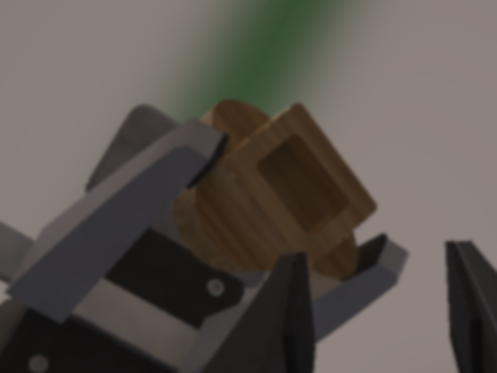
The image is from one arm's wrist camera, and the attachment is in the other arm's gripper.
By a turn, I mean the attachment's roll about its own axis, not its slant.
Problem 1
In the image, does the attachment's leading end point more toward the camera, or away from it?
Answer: toward
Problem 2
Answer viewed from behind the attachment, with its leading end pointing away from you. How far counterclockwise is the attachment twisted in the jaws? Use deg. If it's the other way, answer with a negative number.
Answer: +21
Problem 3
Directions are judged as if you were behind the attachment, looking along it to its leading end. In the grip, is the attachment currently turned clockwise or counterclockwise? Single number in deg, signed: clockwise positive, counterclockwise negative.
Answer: -21
